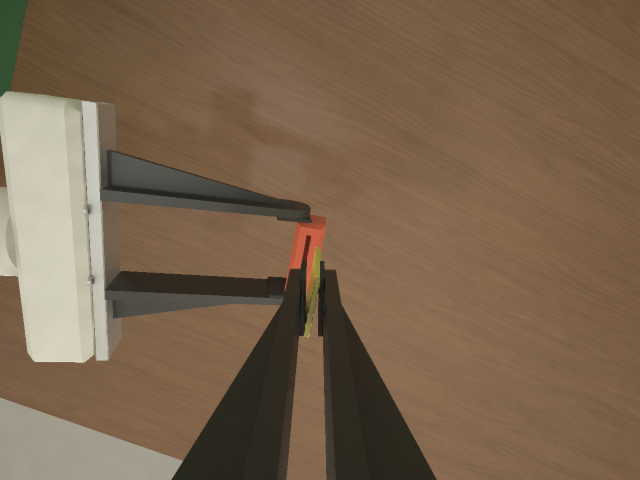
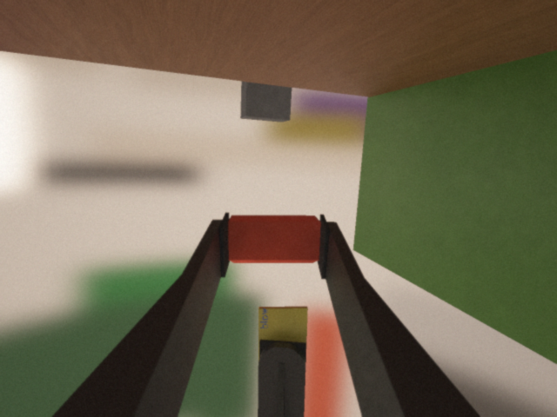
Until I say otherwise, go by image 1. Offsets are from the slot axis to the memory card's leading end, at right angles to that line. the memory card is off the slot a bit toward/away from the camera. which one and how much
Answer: toward, 3.1 mm
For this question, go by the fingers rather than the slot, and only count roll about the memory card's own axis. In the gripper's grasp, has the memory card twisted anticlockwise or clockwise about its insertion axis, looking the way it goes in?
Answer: Clockwise
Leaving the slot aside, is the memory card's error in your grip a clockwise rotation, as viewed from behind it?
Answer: Yes
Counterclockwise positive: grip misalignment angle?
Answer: -9°
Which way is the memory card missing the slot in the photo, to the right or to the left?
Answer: It's missing it to the right.
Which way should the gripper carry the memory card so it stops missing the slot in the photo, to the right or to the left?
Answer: It should carry it to the left.
